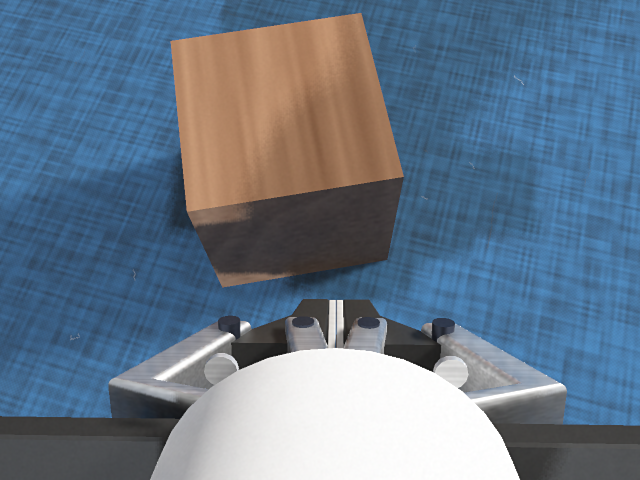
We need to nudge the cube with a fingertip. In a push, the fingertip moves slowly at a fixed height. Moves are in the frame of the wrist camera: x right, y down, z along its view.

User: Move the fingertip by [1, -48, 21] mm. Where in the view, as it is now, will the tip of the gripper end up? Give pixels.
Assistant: [339, 154]

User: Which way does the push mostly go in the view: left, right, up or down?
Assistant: up

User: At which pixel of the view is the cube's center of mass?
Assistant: [287, 158]

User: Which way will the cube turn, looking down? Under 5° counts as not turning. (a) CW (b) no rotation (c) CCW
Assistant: c
